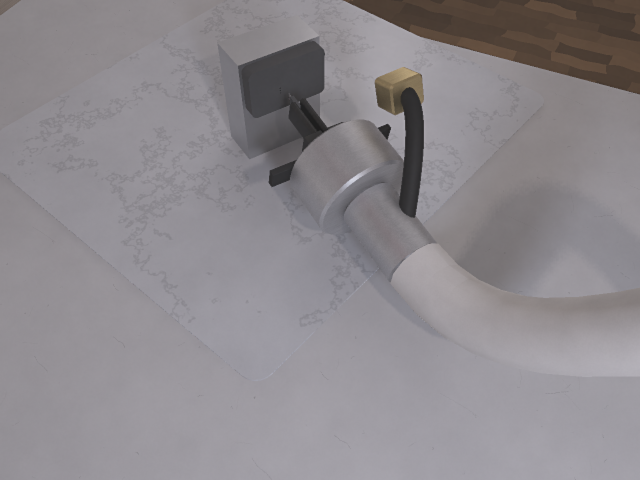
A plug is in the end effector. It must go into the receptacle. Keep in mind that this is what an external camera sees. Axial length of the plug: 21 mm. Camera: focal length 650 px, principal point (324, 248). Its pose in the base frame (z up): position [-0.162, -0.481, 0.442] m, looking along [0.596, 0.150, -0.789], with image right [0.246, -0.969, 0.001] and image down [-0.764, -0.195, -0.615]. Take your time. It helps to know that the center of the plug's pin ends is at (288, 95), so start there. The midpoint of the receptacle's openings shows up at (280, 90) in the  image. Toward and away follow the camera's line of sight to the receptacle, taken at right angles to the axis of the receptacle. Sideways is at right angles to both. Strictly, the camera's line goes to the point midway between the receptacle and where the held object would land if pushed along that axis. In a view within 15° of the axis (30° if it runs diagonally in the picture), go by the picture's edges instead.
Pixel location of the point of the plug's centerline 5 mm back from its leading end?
(291, 99)

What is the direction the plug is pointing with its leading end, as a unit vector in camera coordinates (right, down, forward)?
[-0.44, -0.72, 0.54]

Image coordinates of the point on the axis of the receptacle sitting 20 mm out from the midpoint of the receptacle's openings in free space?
(291, 103)

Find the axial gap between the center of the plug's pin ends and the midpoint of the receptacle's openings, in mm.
12

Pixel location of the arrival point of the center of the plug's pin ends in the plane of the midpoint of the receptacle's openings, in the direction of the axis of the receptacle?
(282, 88)

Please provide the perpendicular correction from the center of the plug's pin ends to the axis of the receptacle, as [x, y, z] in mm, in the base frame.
[-1.3, 1.2, -1.7]

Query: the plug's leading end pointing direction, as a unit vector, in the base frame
[0.76, 0.65, 0.01]

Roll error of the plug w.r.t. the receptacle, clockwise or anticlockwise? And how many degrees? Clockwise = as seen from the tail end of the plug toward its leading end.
Unclear from this view: somewhere between 20° clockwise and 27° anticlockwise. A closer look or another angle would help.

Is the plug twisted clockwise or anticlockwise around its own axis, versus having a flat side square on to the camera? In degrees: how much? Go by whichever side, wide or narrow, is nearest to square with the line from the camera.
Unclear from this view: probably between 46° clockwise and 1° anticlockwise. A closer look or another angle would help.

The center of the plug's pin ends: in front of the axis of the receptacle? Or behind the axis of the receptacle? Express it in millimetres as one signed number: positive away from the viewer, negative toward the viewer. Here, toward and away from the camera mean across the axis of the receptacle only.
-1
